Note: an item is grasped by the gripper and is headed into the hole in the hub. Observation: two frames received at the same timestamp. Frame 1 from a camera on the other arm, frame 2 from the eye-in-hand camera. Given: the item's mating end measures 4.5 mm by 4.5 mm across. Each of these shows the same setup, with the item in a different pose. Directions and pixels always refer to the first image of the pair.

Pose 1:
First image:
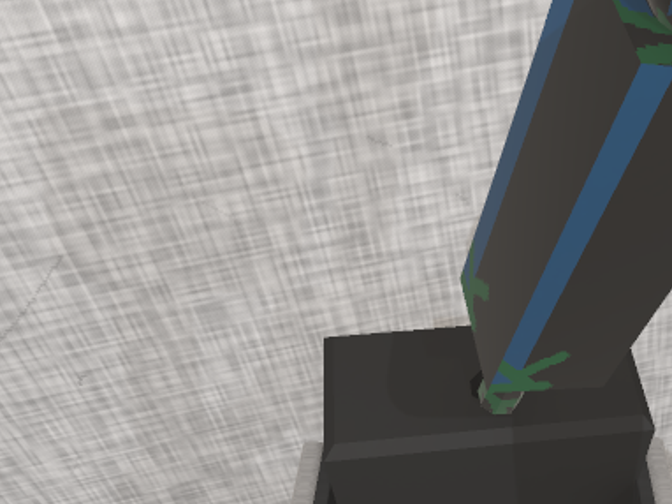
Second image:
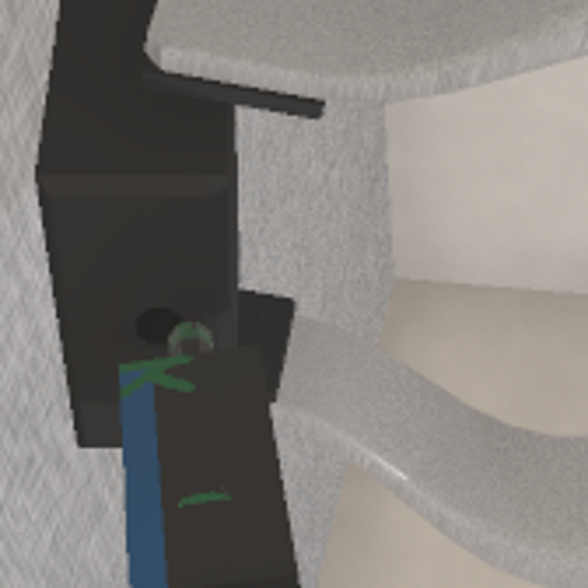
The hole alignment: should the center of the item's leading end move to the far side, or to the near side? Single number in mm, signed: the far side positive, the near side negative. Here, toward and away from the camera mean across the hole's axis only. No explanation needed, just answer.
3.3
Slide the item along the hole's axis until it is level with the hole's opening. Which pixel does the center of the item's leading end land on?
[497, 408]

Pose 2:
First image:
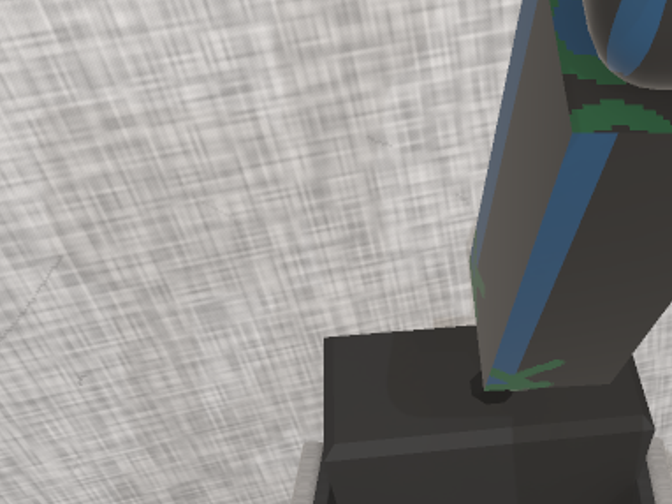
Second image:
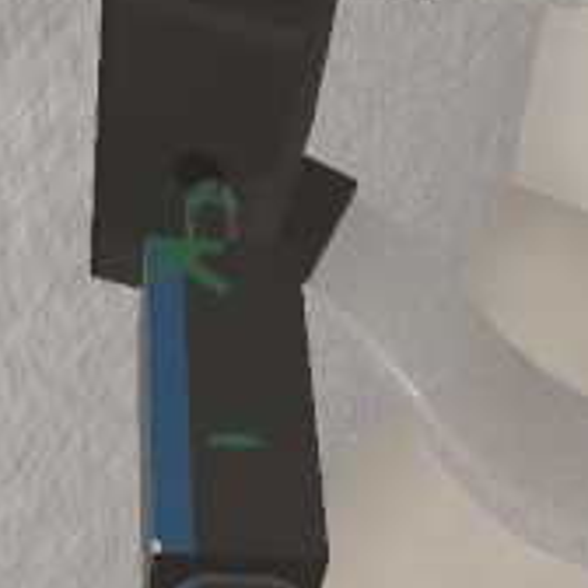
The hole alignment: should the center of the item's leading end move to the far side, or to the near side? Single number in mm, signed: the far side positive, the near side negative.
1.9
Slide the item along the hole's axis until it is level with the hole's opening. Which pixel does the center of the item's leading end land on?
[514, 400]

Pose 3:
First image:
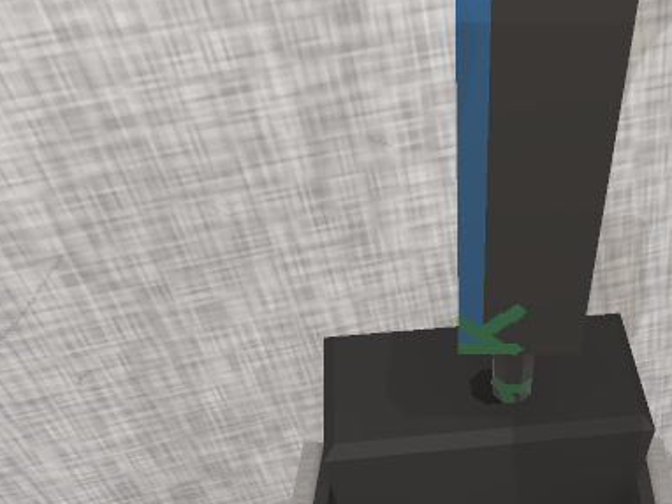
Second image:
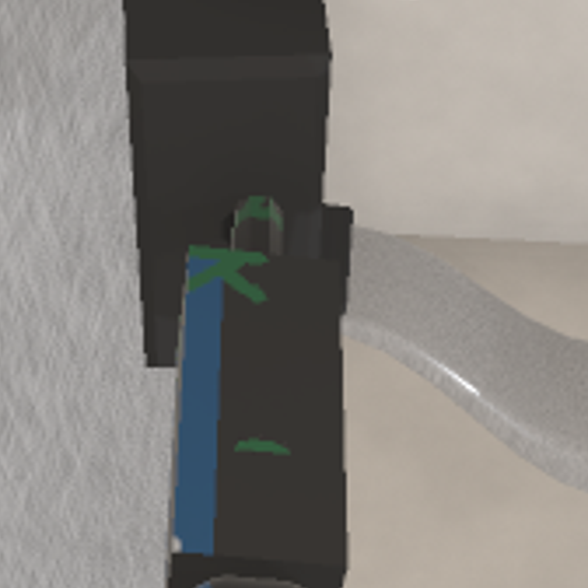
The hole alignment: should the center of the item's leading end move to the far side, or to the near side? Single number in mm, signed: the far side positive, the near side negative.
0.5
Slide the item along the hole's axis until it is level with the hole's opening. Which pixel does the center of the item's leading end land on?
[511, 390]

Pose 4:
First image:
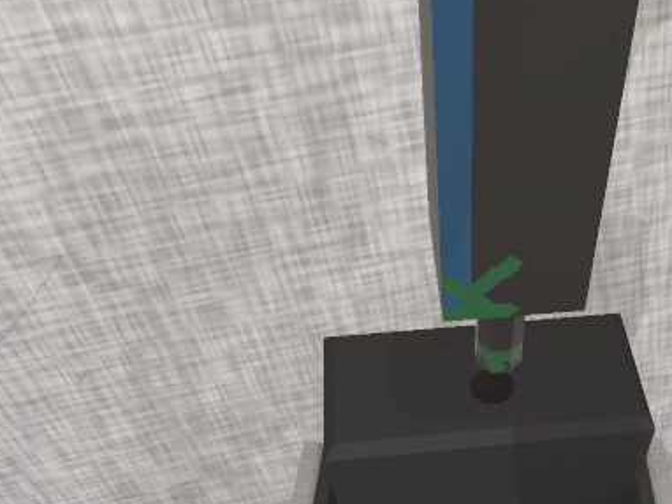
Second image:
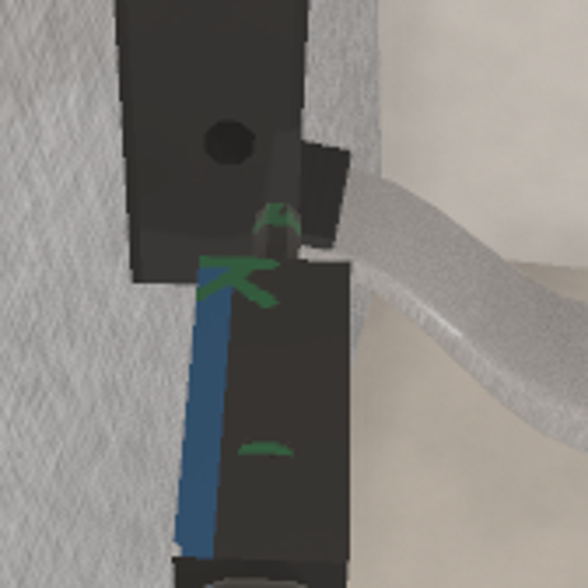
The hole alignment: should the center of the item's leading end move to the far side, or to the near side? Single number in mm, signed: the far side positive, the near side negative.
5.0
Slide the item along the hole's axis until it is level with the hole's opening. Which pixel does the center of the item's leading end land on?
[495, 421]

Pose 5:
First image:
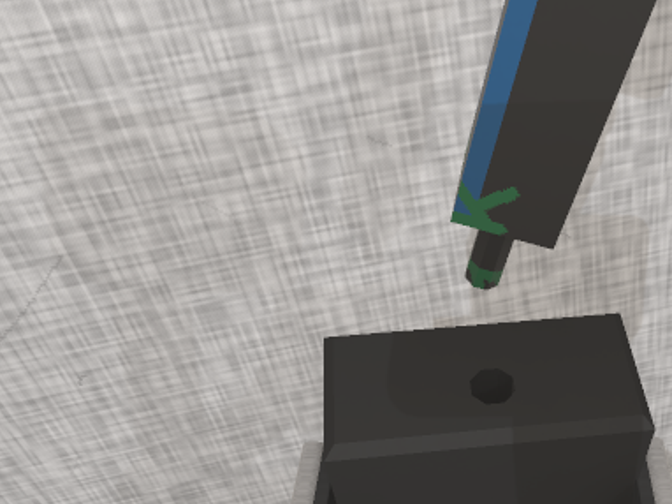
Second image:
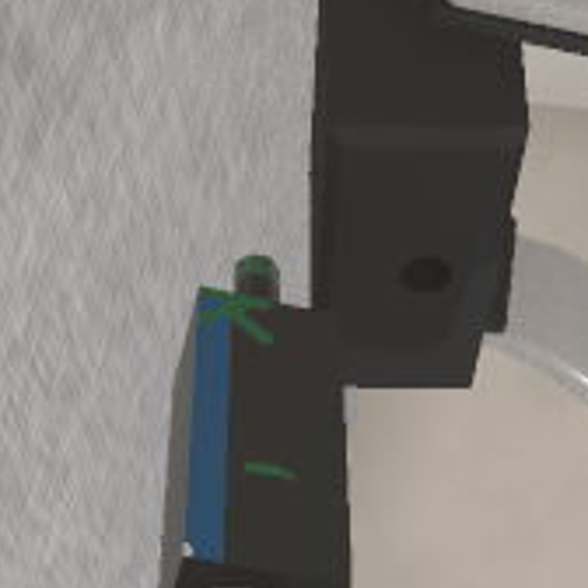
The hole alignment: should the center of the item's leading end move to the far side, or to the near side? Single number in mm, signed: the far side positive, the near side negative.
-17.2
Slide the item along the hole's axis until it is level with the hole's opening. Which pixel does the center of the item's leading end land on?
[481, 281]

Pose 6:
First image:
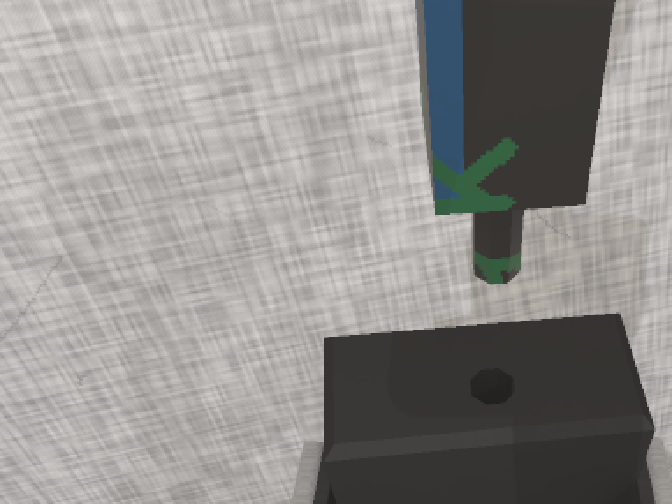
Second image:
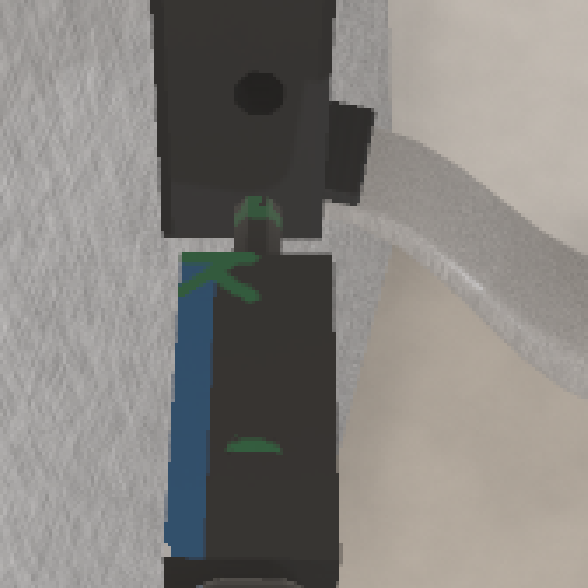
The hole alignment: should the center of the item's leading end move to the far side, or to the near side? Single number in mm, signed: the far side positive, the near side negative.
0.0
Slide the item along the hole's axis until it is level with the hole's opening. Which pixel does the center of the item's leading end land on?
[492, 386]
